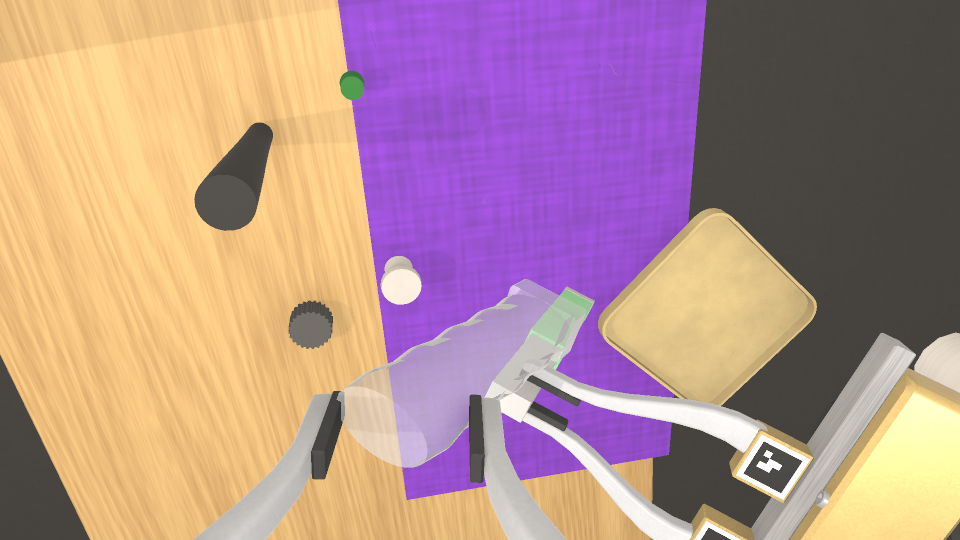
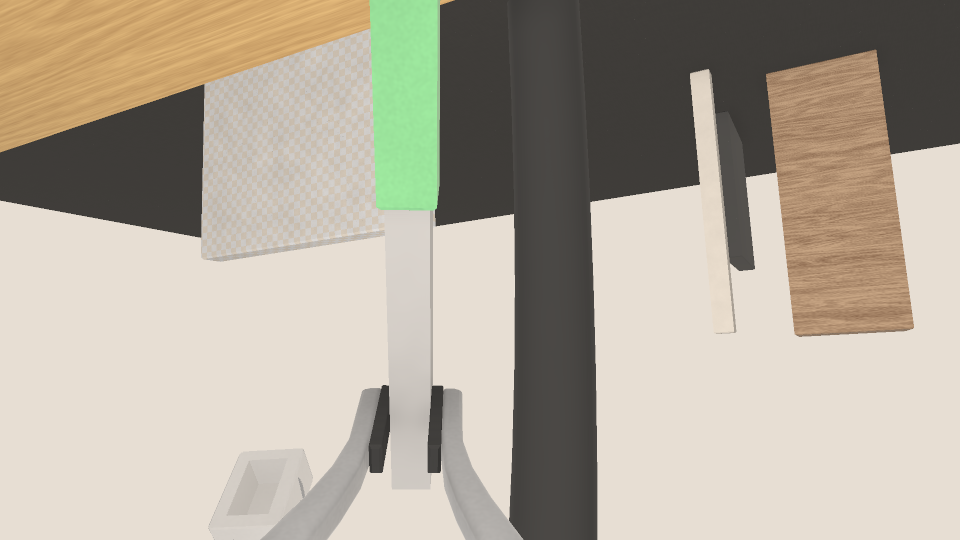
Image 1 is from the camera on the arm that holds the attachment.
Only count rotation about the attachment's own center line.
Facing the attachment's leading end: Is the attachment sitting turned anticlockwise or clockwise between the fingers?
anticlockwise

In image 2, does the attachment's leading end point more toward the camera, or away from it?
toward

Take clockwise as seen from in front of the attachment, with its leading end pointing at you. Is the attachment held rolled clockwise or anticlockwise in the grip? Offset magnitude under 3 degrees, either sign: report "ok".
anticlockwise
